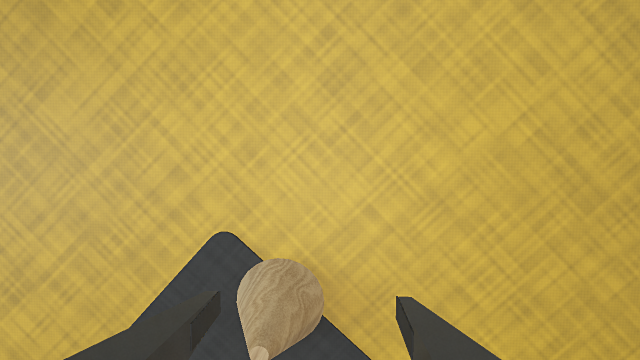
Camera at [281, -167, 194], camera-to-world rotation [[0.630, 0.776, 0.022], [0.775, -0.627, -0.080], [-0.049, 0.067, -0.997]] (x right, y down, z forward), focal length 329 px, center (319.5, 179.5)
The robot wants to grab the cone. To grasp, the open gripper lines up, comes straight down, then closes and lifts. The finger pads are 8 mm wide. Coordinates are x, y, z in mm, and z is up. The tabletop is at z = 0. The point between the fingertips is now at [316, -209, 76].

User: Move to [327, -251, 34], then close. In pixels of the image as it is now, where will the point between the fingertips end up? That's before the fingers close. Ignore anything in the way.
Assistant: [263, 332]

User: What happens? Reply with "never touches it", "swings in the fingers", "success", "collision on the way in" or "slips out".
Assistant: success

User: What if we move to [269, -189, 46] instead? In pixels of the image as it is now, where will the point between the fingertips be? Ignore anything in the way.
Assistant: [281, 166]

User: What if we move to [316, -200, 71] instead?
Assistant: [327, 284]
